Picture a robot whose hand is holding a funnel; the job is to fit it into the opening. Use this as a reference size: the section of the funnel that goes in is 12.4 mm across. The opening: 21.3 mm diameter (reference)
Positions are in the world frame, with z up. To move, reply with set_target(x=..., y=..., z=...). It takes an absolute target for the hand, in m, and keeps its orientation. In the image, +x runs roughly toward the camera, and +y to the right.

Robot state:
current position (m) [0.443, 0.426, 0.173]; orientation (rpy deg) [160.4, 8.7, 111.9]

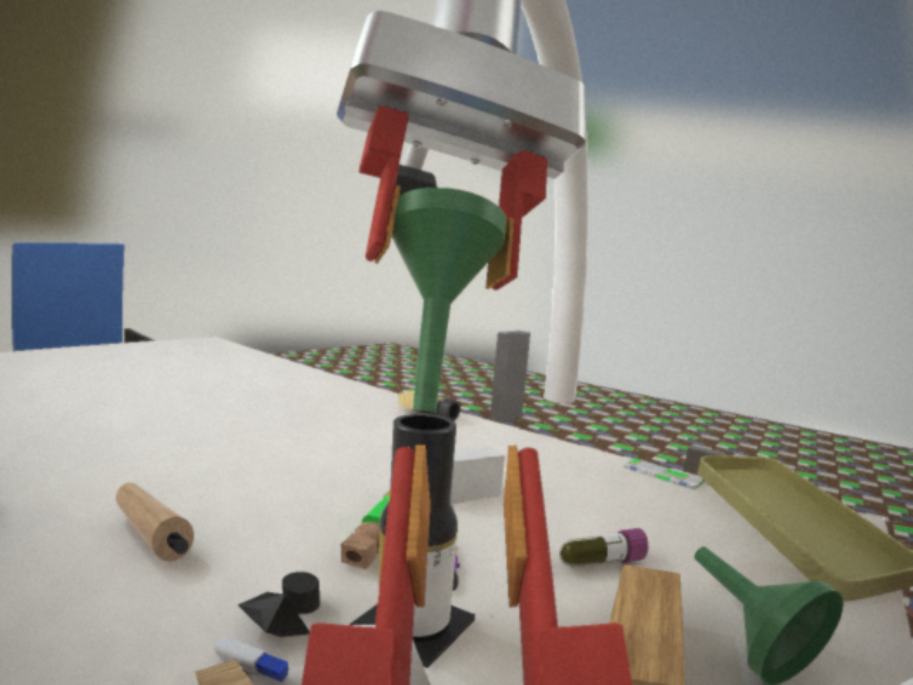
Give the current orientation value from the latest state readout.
[160.4, 8.7, 111.9]
